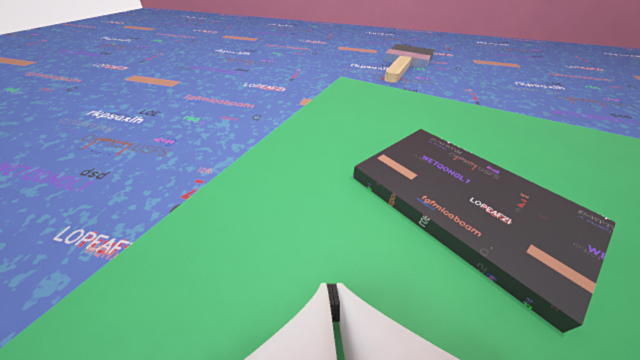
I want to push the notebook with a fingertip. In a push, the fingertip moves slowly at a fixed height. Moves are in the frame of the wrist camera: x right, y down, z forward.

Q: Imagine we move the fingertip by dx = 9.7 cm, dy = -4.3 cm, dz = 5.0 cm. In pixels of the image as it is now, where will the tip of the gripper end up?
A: (468, 195)

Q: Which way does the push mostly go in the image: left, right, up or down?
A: right

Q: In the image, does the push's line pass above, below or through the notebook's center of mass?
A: Through it

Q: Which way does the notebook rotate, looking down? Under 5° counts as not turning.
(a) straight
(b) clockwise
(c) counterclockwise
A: a
